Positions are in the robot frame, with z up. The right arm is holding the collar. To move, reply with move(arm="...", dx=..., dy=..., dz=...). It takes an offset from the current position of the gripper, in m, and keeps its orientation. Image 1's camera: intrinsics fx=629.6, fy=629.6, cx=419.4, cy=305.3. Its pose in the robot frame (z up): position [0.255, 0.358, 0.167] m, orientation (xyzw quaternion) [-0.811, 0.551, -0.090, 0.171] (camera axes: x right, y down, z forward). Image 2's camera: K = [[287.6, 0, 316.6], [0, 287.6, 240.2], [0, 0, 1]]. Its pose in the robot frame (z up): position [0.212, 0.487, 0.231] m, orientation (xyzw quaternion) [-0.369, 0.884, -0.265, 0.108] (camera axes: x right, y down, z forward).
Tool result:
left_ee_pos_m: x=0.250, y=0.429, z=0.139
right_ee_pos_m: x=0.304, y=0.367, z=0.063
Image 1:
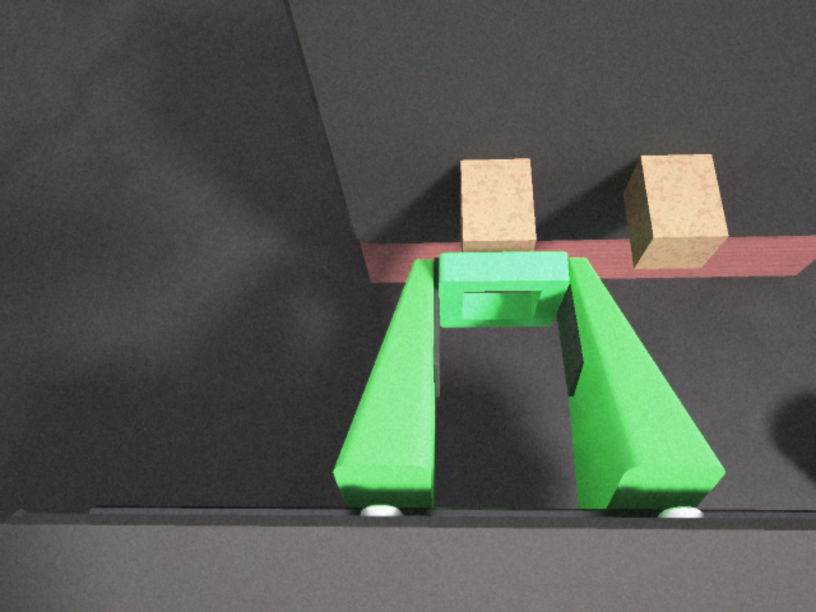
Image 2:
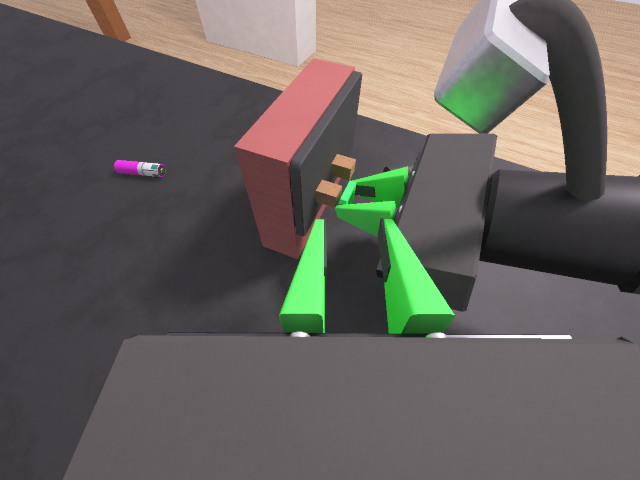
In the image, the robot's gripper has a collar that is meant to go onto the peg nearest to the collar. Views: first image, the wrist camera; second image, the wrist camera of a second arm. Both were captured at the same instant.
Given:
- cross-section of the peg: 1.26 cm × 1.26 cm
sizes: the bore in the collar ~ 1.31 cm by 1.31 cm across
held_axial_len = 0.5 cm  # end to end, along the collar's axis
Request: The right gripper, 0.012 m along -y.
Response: move(arm="right", dx=0.000, dy=-0.012, dz=0.000)
